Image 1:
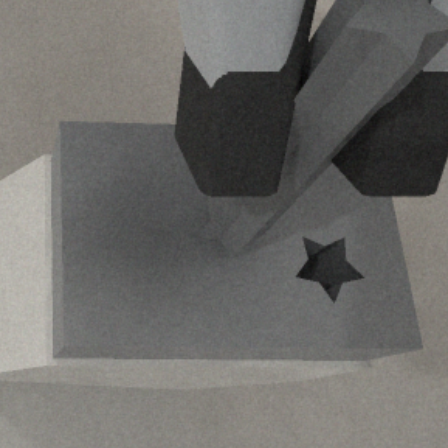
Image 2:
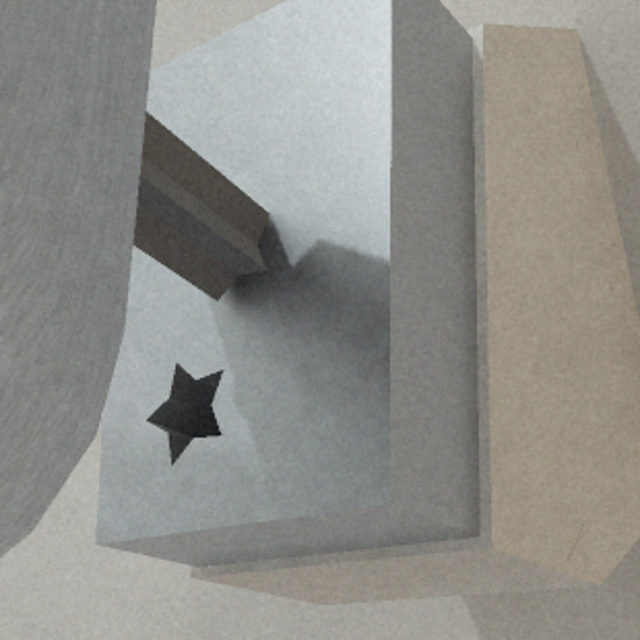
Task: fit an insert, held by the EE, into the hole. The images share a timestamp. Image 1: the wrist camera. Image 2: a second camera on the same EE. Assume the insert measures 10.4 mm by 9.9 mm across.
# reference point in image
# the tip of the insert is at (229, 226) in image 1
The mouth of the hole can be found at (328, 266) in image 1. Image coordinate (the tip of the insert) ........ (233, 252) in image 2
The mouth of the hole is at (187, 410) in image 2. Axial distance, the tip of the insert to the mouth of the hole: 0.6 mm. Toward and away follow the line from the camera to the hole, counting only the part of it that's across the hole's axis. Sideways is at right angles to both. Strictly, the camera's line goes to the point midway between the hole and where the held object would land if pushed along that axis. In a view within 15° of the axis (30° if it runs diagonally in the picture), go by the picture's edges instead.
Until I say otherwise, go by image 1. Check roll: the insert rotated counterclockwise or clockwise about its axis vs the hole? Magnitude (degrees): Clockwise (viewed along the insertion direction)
0°
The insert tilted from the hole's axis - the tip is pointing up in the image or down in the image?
down
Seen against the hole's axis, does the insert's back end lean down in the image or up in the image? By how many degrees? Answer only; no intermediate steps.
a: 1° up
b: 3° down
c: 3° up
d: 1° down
c
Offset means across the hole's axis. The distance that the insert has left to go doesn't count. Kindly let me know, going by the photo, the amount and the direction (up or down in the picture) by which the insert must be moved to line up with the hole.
Down, 6 mm
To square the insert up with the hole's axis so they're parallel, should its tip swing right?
no
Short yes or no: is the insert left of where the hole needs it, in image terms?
Yes
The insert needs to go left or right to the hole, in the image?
Right
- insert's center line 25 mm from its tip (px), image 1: (282, 158)
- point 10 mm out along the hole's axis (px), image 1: (360, 249)
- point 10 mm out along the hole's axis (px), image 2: (120, 384)
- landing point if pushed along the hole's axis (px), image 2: (237, 254)
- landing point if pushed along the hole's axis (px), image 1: (227, 227)
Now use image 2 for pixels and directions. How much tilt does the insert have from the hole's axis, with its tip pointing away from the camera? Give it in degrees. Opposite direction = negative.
1
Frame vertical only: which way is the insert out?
Toward the top
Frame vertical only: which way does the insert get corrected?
Toward the bottom
